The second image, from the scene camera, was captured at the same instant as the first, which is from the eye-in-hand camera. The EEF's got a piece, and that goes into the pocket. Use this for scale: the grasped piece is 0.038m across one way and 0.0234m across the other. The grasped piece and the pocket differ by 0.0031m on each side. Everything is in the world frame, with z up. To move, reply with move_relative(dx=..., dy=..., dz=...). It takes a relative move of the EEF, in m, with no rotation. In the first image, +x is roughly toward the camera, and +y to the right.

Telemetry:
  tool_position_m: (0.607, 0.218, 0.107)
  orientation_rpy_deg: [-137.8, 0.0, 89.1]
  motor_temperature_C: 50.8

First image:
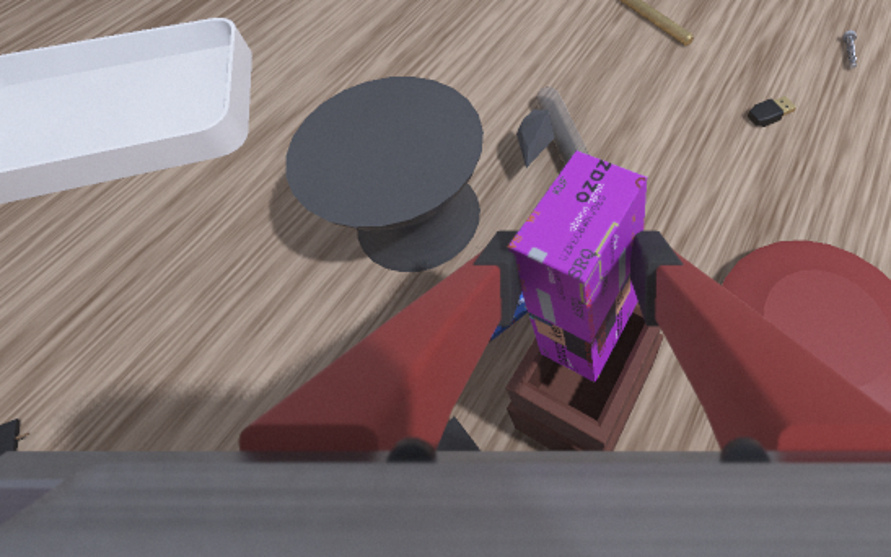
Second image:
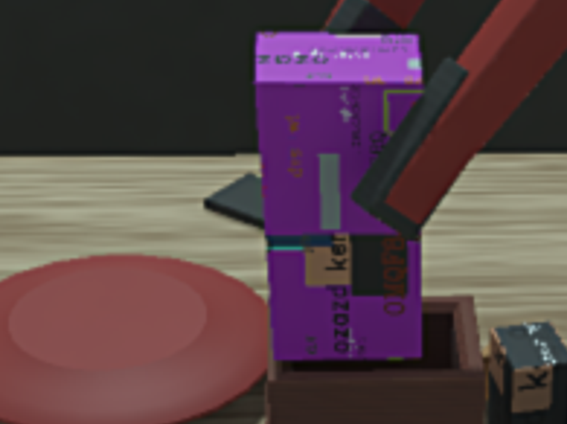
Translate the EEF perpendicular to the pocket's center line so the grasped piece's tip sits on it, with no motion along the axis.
move_relative(dx=0.008, dy=-0.001, dz=0.000)

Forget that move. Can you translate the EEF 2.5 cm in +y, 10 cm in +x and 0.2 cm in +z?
move_relative(dx=0.100, dy=0.025, dz=0.002)
